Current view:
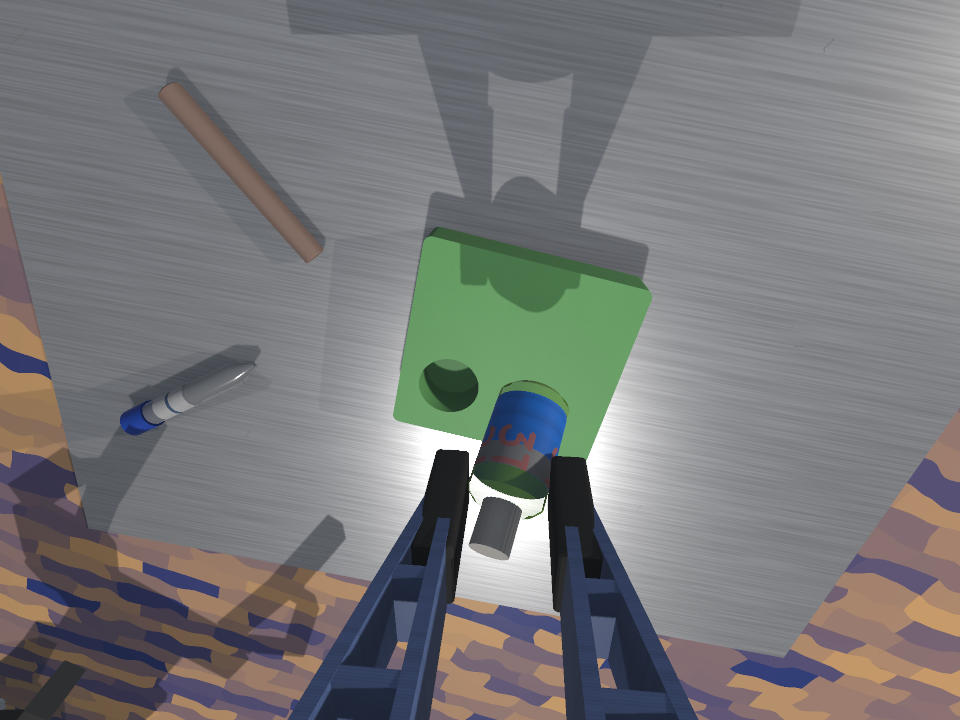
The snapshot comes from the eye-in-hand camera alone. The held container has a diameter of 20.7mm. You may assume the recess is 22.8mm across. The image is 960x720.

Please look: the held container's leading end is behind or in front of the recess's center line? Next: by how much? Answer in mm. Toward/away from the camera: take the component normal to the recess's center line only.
in front, 21 mm
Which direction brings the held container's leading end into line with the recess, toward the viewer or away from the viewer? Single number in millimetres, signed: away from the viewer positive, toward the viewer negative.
+21
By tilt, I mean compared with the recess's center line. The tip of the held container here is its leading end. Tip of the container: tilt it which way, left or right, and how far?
10° to the left
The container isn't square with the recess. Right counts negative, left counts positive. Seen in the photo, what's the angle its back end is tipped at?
10°
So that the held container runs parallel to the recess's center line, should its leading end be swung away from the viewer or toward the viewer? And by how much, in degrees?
away, 30°
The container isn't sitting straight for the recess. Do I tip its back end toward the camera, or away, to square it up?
Toward
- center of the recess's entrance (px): [448, 386]
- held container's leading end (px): [535, 397]
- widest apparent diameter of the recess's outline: 60 px
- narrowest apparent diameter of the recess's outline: 52 px
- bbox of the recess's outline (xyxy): [418, 359, 478, 411]
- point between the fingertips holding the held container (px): [509, 478]
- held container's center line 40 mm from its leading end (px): [495, 528]
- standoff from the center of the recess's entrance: 36 mm
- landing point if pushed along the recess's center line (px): [533, 346]
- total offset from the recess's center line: 36 mm
